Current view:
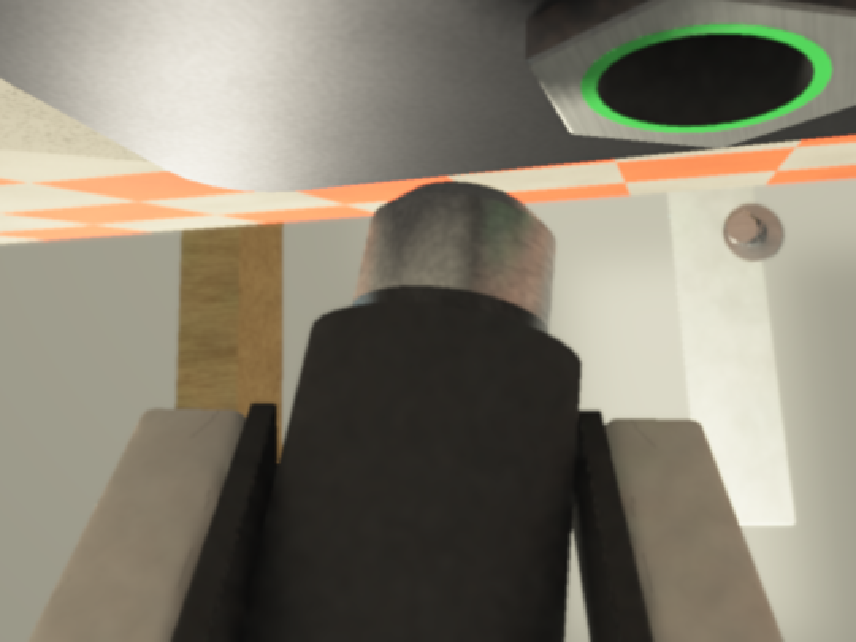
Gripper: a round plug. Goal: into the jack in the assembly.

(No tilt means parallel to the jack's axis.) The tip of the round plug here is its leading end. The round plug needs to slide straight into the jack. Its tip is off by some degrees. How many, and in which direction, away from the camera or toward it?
9 degrees, away from the camera.
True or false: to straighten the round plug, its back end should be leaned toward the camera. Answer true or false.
false
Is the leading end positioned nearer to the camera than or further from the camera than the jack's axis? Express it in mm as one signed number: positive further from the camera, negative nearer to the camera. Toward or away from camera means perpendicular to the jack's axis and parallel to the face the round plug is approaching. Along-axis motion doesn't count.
12.6
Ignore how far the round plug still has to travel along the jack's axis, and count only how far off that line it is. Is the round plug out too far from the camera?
Yes
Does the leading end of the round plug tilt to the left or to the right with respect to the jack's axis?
right
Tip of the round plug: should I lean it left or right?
Left.
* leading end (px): [467, 211]
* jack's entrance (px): [703, 84]
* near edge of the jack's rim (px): [716, 32]
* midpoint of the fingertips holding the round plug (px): [426, 448]
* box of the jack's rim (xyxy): [596, 32, 813, 126]
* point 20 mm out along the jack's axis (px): [726, 317]
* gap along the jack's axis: 7.1 mm
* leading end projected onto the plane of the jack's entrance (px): [469, 144]
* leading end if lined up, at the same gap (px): [710, 161]
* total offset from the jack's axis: 25.4 mm
